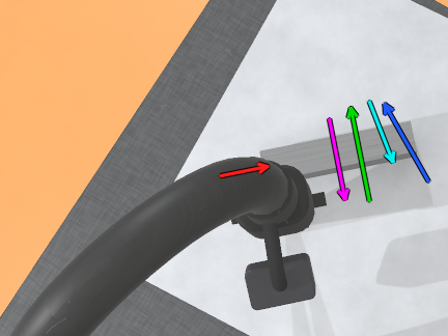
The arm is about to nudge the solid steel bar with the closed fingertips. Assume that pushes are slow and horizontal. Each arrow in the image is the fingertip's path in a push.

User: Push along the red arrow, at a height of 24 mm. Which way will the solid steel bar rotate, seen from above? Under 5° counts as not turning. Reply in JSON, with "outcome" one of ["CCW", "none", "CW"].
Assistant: {"outcome": "none"}
